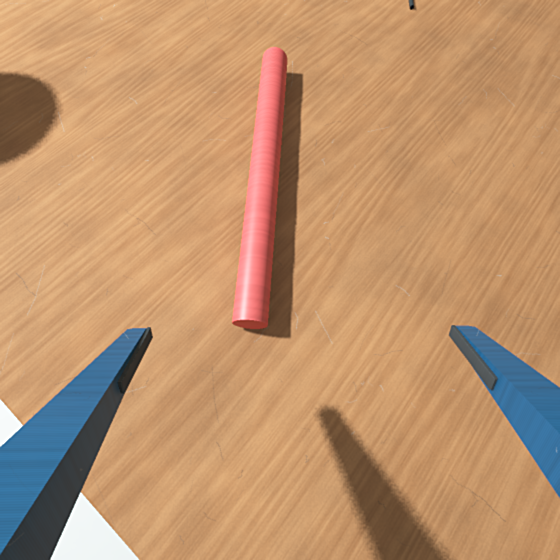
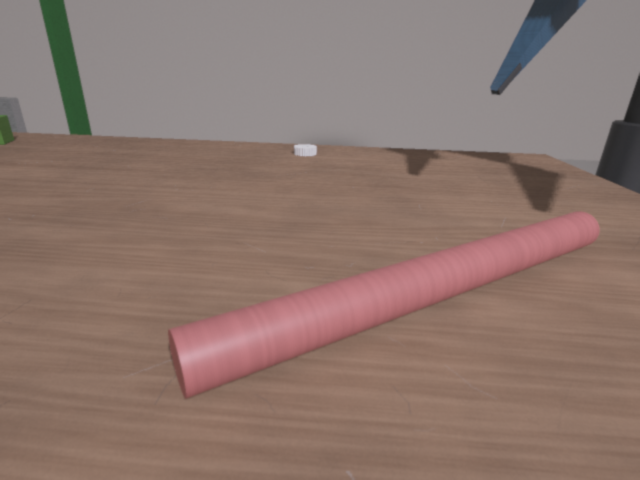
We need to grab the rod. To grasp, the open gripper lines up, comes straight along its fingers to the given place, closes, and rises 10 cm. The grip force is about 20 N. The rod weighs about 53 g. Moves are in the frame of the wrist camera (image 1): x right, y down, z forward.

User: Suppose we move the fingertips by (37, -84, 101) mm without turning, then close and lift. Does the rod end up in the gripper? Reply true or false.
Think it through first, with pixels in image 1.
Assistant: Open fingertips: (269, 175) and (427, 176)
Their height above the table: 12 mm
Way in: a finger hits the rod at (262, 182).
Answer: false
